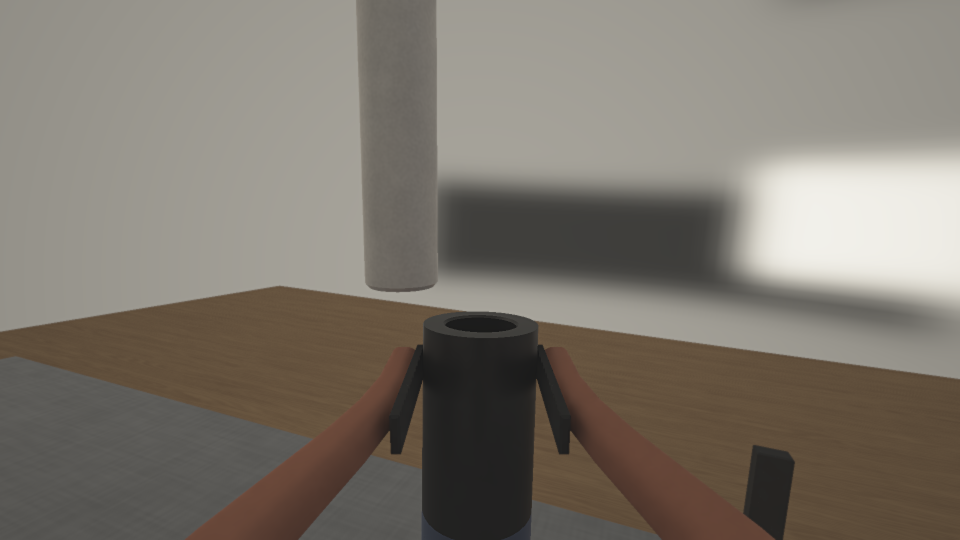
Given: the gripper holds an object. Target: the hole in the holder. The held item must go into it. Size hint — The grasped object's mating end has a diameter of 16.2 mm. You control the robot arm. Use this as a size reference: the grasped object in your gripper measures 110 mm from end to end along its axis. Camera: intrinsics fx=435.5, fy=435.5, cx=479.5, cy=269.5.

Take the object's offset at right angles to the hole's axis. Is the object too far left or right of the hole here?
left
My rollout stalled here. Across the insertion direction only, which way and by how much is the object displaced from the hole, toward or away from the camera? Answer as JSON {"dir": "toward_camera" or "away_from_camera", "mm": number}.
{"dir": "toward_camera", "mm": 11.8}
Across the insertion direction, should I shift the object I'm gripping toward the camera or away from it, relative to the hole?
I should shift it away from the camera.
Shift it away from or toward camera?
Away
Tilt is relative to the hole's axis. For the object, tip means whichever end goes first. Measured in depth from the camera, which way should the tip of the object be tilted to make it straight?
Toward the camera
